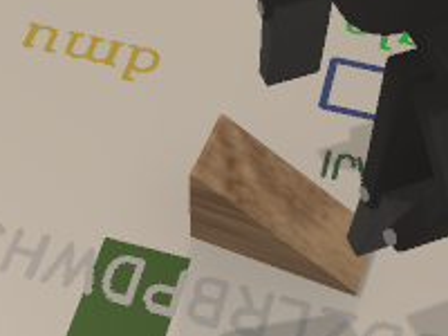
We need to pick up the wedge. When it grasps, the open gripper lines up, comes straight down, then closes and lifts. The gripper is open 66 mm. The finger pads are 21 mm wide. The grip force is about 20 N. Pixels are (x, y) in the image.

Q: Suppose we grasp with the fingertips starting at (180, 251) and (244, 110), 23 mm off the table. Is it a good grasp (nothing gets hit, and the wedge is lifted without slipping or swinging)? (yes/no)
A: yes
